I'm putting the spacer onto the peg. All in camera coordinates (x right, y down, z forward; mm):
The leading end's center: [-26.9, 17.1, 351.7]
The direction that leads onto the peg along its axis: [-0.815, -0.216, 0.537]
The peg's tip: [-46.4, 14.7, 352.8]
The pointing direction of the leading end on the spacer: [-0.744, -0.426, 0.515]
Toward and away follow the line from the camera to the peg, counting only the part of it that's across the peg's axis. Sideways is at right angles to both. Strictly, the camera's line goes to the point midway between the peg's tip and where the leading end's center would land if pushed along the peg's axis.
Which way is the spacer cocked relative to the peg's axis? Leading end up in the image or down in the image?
Up

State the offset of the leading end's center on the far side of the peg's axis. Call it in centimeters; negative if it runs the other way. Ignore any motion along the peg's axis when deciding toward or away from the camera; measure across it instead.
+0.93

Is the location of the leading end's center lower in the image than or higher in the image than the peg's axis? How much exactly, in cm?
0.35 cm higher
